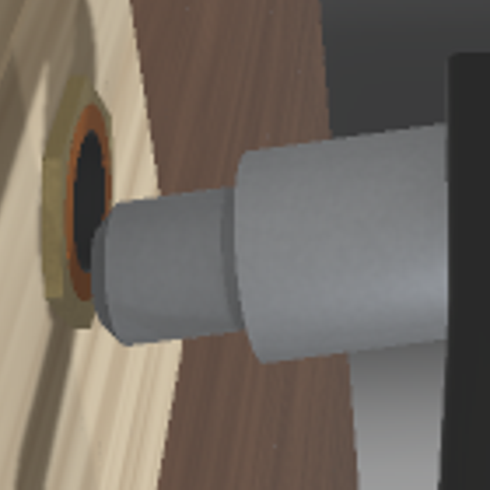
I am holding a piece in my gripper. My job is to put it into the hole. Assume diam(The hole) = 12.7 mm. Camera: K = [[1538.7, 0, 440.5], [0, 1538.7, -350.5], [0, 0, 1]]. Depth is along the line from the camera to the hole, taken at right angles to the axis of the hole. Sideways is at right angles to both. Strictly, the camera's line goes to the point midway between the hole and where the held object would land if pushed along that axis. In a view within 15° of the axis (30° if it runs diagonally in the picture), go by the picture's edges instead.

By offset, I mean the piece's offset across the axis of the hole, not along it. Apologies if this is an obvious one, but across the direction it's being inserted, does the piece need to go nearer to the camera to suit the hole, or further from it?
further

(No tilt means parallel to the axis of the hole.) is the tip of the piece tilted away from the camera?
yes

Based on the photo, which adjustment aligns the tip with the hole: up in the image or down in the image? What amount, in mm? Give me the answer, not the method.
up, 6.5 mm

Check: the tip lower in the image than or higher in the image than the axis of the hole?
lower

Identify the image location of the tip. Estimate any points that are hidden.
(104, 275)

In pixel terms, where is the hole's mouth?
(89, 200)

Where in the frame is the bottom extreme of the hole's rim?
(86, 273)

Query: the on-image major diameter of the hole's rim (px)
143 px

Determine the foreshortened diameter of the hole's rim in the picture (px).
32 px

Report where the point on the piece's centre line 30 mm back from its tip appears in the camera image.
(431, 230)

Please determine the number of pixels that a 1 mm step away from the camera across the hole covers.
2.6

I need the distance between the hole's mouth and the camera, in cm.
15.6 cm

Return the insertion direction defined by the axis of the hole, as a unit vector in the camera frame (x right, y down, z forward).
[-1.00, 0.05, 0.01]

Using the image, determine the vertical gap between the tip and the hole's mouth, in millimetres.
2.2 mm

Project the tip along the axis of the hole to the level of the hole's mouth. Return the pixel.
(79, 276)
